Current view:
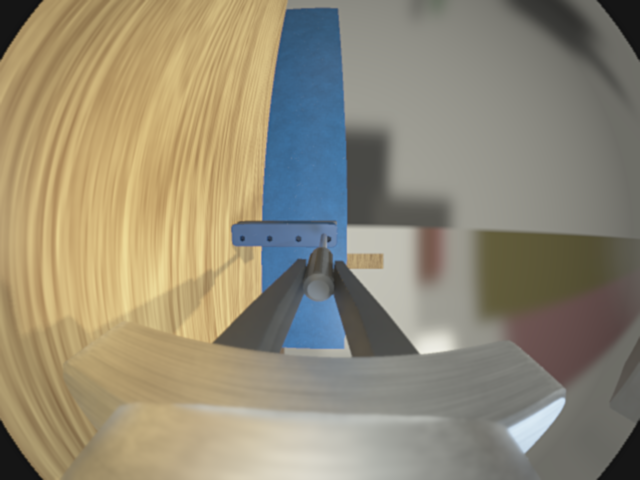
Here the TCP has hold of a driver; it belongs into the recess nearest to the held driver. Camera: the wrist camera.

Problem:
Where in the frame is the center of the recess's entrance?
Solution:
[328, 239]
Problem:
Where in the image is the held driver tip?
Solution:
[324, 236]
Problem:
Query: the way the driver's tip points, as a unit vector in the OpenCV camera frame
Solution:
[0.04, -0.23, 0.97]
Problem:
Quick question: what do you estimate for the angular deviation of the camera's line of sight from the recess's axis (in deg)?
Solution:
10 degrees
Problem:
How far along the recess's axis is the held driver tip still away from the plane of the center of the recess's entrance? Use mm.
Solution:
Hard to tell when looking along the axis: probably 0 to 22 mm. A look from the side would help.
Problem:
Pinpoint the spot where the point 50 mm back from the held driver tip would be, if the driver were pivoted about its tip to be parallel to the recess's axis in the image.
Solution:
[324, 243]
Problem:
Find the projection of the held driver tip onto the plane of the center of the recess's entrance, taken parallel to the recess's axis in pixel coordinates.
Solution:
[324, 234]
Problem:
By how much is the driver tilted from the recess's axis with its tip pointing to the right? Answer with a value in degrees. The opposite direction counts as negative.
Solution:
1
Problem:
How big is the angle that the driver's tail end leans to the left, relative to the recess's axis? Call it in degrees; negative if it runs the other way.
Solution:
1
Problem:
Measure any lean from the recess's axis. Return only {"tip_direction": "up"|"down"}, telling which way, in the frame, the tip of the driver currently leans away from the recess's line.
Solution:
{"tip_direction": "up"}
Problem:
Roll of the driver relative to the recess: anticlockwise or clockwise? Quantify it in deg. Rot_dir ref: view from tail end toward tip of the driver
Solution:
Unclear from this view: probably between 14 degrees clockwise and 25 degrees anticlockwise. I'd look again from closer, or from another side.
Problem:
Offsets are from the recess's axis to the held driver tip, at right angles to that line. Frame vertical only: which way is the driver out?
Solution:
Toward the top
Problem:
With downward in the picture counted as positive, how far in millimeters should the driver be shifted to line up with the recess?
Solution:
+6.3 mm
